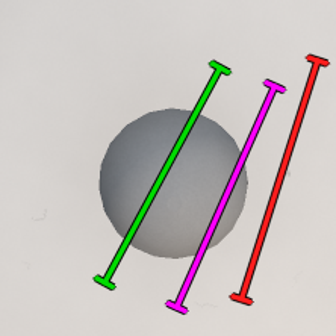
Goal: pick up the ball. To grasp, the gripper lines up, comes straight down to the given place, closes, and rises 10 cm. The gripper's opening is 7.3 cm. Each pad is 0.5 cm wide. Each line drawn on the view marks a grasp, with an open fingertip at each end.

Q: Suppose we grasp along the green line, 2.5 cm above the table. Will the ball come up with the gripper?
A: Yes
